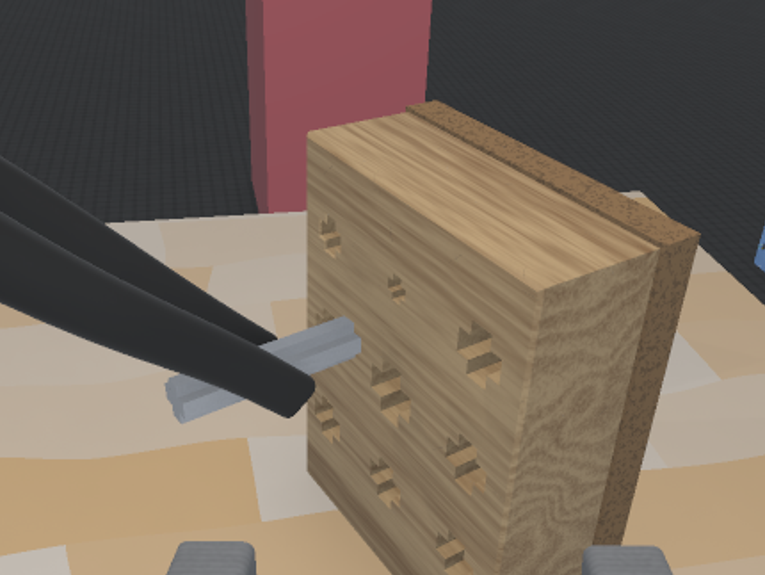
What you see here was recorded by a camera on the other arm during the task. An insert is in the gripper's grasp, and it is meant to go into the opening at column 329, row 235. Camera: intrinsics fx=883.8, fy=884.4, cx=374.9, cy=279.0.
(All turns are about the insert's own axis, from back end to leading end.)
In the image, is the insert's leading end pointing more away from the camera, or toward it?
away

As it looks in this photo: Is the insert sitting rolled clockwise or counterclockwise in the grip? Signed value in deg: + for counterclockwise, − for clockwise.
11
